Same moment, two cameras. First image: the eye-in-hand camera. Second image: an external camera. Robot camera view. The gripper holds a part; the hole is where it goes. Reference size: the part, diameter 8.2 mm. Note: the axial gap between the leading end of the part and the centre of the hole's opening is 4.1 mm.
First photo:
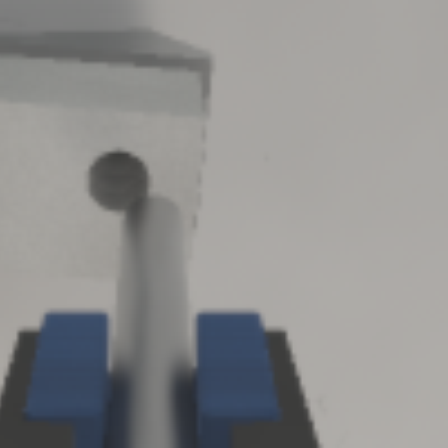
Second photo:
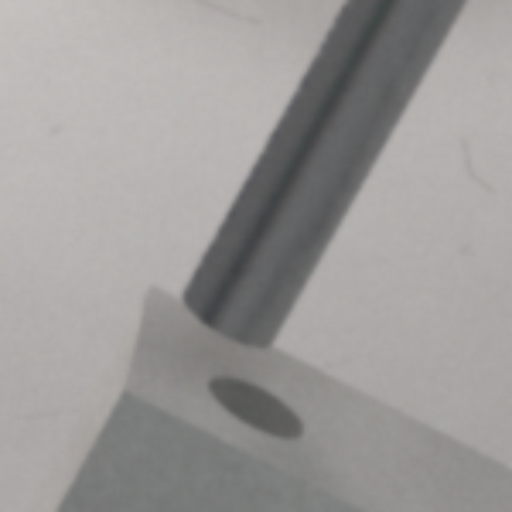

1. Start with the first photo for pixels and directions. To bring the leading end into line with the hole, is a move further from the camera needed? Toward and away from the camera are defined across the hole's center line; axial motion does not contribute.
no
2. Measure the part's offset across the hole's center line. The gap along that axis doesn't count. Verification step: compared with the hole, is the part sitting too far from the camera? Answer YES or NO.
YES
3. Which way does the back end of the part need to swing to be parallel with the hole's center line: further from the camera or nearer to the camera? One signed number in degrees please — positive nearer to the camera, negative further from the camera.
-1
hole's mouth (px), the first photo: (118, 181)
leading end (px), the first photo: (152, 224)
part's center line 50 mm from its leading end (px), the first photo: (152, 378)
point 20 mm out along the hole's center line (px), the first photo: (114, 229)
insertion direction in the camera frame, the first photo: [0.00, -0.31, 0.95]
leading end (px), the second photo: (228, 317)
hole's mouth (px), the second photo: (256, 407)
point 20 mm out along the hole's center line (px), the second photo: (375, 197)
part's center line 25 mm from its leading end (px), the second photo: (376, 54)
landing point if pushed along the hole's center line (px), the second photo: (204, 359)
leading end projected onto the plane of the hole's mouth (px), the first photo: (152, 214)
